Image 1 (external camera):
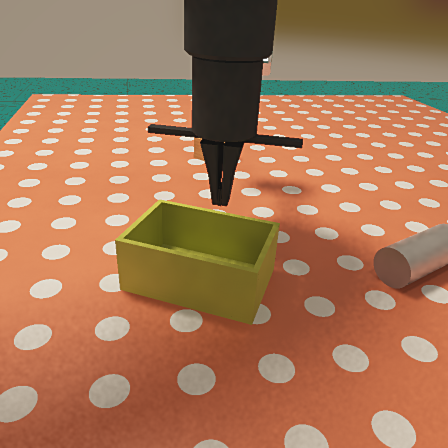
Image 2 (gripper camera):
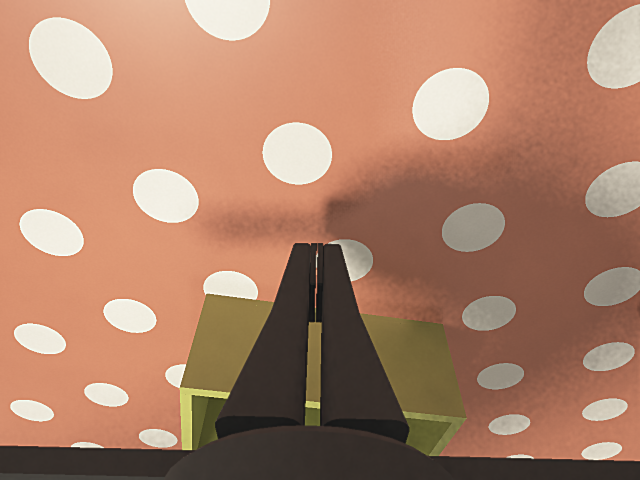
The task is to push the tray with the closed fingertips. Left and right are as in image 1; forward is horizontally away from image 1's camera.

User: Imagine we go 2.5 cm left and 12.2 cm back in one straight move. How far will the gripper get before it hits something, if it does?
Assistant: About 3.7 cm
